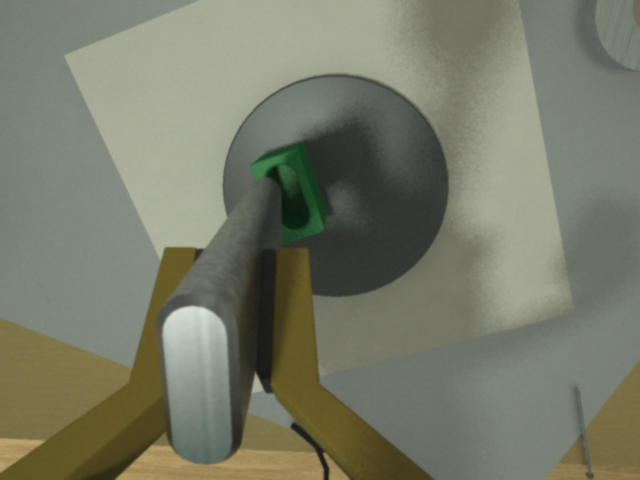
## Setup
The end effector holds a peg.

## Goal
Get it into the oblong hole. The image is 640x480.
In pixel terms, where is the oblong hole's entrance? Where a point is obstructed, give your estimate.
(287, 198)

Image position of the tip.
(266, 215)

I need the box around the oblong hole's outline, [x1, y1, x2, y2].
[265, 165, 309, 230]

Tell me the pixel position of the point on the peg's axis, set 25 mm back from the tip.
(257, 237)

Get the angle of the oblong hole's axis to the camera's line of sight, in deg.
15°

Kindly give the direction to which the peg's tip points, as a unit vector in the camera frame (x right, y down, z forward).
[-0.02, -0.29, 0.96]

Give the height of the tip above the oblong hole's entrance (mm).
42 mm

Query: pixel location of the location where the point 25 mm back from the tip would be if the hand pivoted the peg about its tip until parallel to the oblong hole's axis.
(250, 240)

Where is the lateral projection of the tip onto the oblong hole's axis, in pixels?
(271, 228)

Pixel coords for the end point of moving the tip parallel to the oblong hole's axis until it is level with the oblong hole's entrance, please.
(284, 188)

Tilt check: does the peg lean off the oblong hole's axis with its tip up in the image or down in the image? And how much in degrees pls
Down, 2°

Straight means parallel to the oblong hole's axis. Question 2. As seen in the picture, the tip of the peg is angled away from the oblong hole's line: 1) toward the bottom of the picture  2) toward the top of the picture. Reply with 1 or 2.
1

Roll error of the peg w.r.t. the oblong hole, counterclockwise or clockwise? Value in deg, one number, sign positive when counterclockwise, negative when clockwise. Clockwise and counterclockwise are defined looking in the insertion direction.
-19

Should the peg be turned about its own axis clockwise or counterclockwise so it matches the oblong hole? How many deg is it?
Counterclockwise, 19°

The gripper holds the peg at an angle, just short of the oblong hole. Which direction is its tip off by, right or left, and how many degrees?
Left, 5 degrees

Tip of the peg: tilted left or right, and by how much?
Left by 5°

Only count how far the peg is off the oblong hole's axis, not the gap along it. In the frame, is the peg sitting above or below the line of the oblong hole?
Above

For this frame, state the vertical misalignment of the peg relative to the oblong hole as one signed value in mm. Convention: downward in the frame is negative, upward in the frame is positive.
+4 mm

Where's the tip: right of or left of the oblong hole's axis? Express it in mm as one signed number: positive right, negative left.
-1

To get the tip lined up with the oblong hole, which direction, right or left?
Right
